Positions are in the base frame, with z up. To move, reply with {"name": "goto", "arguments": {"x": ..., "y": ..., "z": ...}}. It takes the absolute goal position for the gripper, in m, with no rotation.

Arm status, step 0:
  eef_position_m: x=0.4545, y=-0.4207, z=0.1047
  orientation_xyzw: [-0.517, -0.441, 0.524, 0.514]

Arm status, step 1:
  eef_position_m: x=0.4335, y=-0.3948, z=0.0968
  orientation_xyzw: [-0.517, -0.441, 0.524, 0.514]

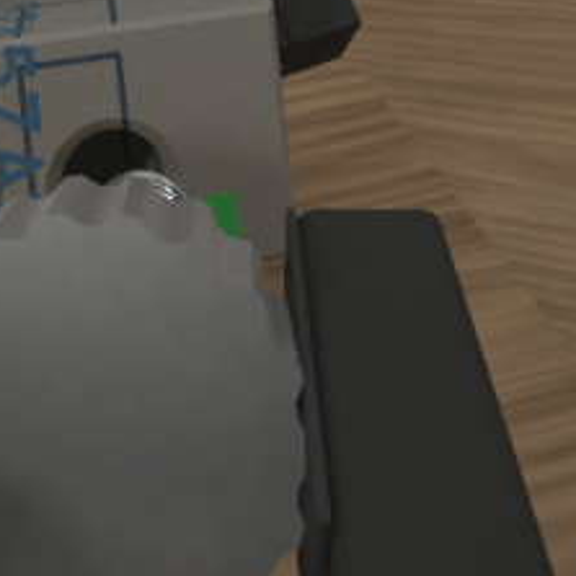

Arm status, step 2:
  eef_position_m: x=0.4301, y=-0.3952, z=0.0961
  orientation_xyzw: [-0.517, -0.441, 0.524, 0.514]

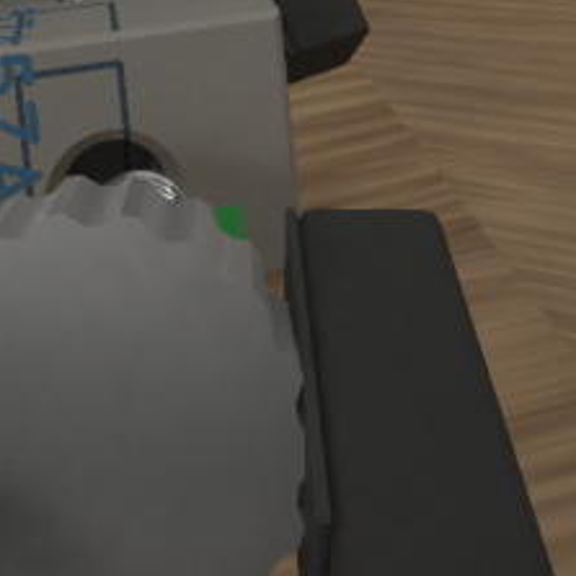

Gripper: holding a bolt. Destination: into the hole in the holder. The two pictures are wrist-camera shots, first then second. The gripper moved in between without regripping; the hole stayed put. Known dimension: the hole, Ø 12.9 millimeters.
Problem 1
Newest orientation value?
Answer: [-0.517, -0.441, 0.524, 0.514]
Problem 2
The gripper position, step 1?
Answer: x=0.4335, y=-0.3948, z=0.0968
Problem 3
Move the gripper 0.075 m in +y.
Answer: {"name": "goto", "arguments": {"x": 0.4301, "y": -0.3202, "z": 0.0961}}
